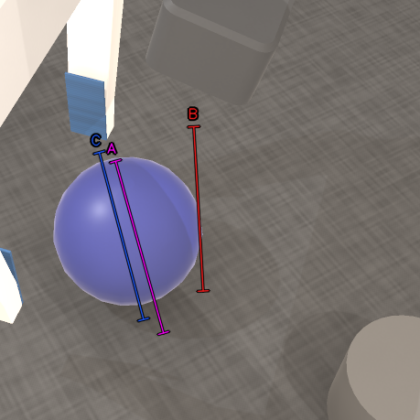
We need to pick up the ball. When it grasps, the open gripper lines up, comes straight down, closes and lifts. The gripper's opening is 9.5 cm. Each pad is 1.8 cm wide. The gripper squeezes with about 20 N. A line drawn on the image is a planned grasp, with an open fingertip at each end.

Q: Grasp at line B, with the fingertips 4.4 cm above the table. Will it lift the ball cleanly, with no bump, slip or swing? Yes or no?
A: No
